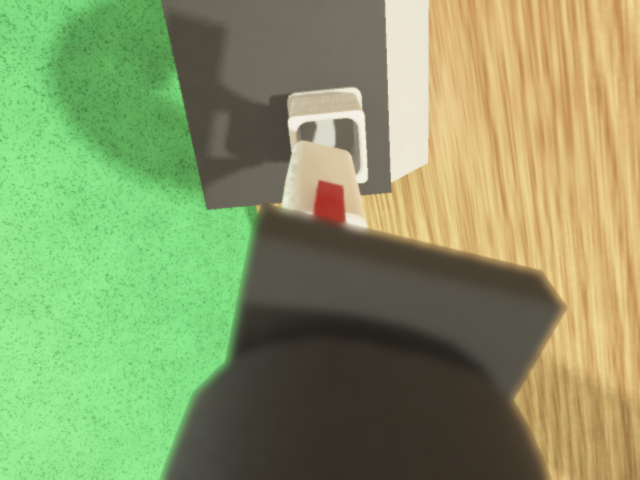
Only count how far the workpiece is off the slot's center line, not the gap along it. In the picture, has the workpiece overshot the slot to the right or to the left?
It has overshot to the left.
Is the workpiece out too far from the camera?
Yes
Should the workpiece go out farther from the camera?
No
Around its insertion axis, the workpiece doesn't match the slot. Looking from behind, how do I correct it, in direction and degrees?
Counter-clockwise by 19.2°
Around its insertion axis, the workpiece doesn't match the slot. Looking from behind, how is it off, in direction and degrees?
Clockwise by 19.2°
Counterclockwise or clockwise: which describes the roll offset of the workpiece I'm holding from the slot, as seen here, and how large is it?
Clockwise, 19.2°.
